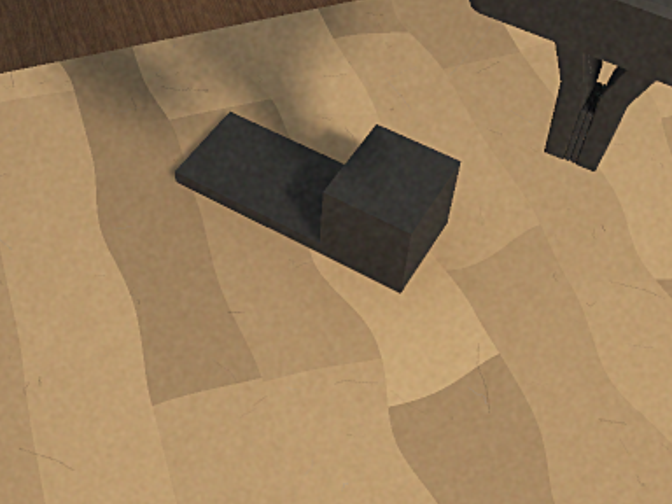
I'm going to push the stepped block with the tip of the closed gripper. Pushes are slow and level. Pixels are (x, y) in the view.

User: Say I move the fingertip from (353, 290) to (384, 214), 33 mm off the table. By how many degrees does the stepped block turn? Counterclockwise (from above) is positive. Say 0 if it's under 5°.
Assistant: 14
